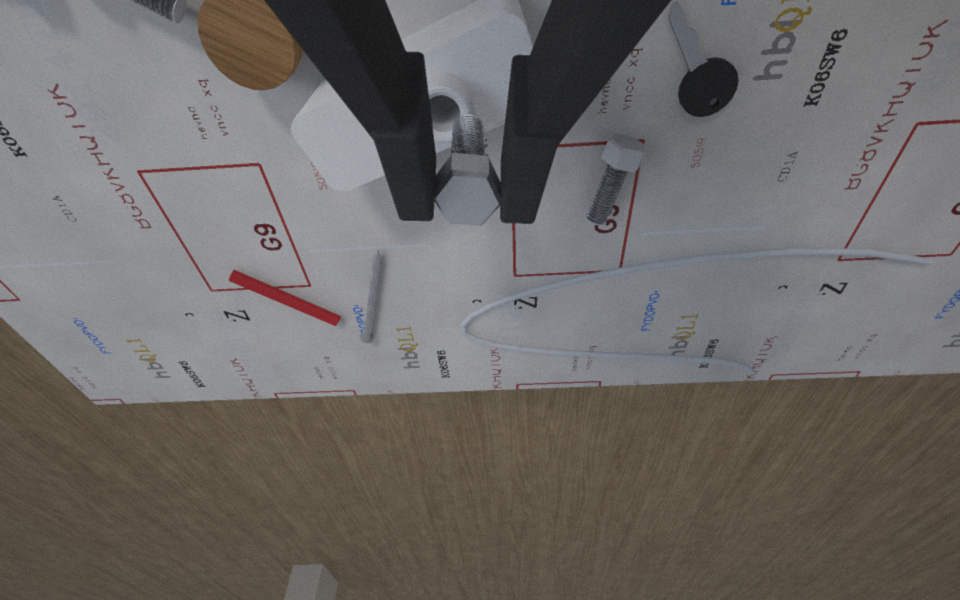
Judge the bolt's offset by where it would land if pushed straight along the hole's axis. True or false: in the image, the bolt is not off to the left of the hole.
True

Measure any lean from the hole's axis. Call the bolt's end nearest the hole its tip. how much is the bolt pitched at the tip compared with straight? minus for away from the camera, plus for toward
+3°

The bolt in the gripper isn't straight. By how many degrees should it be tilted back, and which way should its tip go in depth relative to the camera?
3°, tip away from the camera
